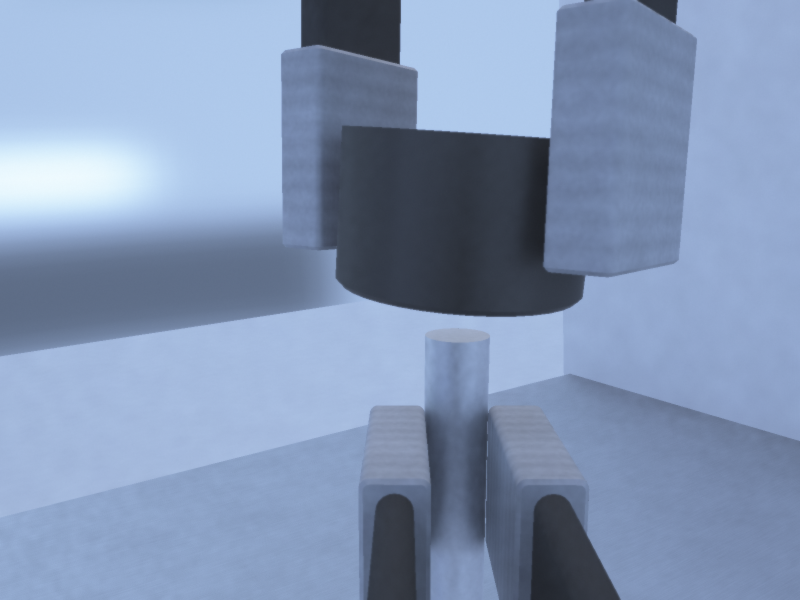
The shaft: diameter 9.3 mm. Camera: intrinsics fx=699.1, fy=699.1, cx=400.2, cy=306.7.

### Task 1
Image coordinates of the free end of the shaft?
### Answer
[457, 335]
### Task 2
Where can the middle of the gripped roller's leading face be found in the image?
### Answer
[457, 287]
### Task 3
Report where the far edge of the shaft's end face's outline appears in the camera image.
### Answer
[457, 328]
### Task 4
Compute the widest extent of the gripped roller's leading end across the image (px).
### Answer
248
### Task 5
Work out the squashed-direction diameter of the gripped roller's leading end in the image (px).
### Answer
50
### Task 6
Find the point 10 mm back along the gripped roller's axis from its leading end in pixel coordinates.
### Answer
[463, 212]
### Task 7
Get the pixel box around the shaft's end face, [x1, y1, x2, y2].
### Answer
[425, 328, 489, 342]
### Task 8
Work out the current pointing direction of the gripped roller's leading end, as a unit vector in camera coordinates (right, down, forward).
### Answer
[-0.06, 0.97, 0.23]
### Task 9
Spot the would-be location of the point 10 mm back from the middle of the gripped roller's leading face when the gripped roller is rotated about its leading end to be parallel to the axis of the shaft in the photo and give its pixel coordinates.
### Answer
[458, 212]
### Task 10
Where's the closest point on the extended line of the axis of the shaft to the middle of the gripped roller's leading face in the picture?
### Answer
[458, 282]
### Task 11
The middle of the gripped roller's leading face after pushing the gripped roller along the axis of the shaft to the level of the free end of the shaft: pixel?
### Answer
[456, 342]
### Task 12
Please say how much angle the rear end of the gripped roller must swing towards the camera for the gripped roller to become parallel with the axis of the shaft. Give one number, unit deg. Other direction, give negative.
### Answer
-3
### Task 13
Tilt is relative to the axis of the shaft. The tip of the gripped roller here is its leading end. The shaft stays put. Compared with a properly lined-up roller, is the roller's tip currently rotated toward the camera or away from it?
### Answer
The tip is rotated 3° away from the camera.
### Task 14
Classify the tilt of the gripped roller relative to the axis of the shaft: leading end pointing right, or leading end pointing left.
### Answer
Left
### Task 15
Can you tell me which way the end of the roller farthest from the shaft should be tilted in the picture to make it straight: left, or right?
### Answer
Left
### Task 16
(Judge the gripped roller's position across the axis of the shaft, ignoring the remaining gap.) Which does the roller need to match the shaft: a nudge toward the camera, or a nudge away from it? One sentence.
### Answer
It needs a nudge away from the camera.
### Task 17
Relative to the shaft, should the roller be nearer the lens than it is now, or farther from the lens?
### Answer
Farther
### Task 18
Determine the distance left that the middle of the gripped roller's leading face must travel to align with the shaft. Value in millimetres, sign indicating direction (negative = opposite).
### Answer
-0.1
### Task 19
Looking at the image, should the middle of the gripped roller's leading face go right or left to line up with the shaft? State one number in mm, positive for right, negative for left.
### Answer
+0.1
